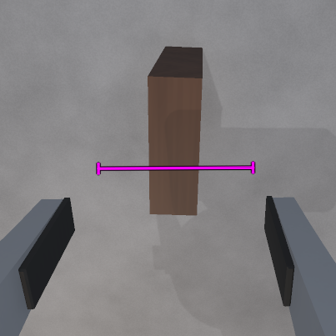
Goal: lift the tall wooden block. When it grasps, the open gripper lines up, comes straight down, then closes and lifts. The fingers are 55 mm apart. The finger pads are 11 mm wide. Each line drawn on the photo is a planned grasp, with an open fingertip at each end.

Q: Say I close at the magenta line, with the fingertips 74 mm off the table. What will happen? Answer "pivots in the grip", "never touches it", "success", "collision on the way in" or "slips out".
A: never touches it
